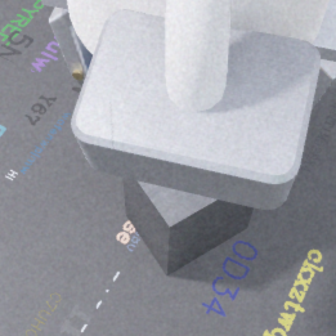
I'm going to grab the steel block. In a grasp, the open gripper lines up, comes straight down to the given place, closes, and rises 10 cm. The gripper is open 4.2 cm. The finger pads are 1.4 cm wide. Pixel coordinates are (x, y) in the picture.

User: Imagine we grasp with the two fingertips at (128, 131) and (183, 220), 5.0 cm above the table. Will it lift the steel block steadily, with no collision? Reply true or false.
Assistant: false
